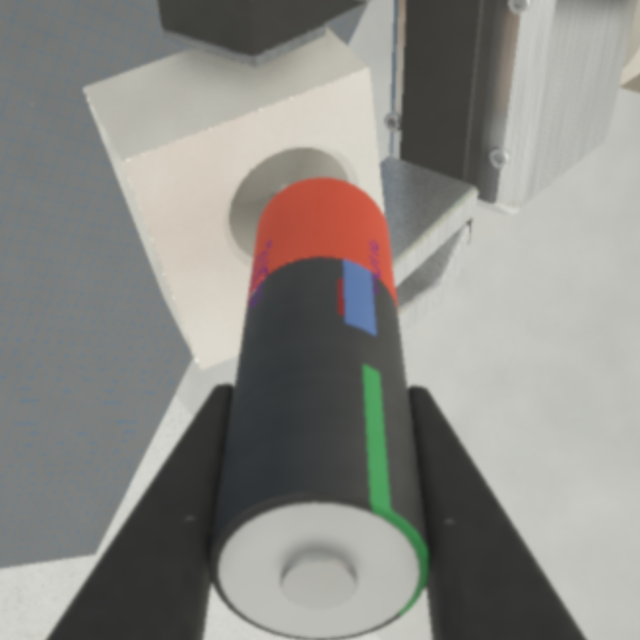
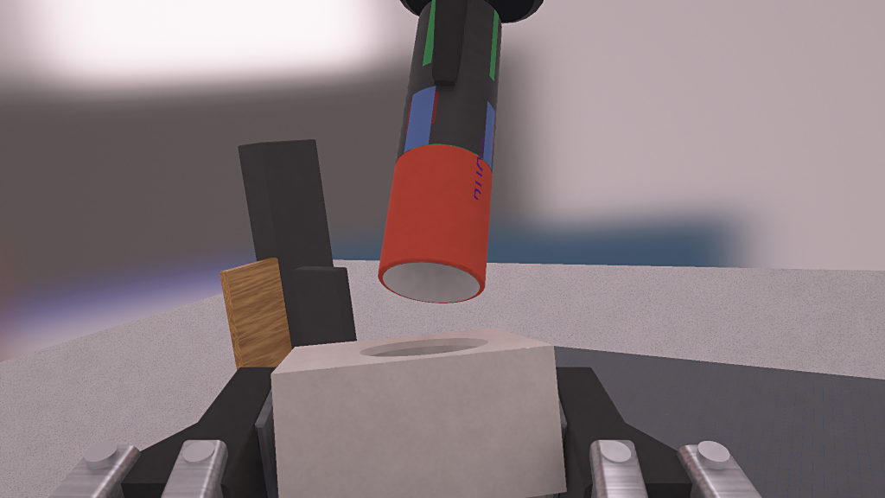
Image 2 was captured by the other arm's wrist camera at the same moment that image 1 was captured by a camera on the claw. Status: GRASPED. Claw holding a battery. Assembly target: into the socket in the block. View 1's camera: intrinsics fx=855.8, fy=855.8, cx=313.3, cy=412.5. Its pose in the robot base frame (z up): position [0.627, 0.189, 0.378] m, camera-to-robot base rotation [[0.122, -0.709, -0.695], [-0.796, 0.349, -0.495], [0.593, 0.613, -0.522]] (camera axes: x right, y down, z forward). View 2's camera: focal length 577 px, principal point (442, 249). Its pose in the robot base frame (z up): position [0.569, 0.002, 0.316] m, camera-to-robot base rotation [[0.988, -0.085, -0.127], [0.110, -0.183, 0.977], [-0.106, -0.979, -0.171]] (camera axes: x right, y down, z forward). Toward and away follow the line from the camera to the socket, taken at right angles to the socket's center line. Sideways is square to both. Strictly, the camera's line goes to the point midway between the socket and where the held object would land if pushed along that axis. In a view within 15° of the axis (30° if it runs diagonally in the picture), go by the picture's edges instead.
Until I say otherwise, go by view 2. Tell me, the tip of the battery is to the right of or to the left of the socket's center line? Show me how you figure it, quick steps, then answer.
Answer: Tip at (431, 284), socket at (424, 346)
Gap along the axis ≈ 11.9 mm
Pushed straight in, it lands at (435, 345)
Its miss has a component of 11.9 px right
Scale that way ≈ 5.17 px/mm
Offset = 11.9 / 5.17 = 2.3 mm
Answer: right
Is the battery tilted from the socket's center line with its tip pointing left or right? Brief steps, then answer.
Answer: Tip at (431, 284)
50 mm back along its center line: (453, 88)
If it were straight, that would be at (411, 33)
The difference has a component of 40.9 px right
At about 4.62 px/mm, that's 40.9 / 4.62 = 8.9 mm
Its back end leans asin(8.9 / 50) = 10° that way, so its tip points left
Answer: left
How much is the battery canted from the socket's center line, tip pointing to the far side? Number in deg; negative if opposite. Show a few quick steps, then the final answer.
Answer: If it were straight, the battery would be seen about 90° from end-on
It's seen about 113° from end-on
Its back end leans 113 - 90 = 23° to the far side, so its tip points to the near side
Answer: -23
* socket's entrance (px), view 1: (293, 212)
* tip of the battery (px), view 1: (322, 239)
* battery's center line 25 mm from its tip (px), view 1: (321, 322)
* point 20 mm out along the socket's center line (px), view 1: (343, 280)
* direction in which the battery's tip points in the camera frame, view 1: [0.01, -0.62, 0.79]
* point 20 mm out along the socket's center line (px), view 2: (416, 243)
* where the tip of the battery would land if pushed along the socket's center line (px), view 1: (293, 200)
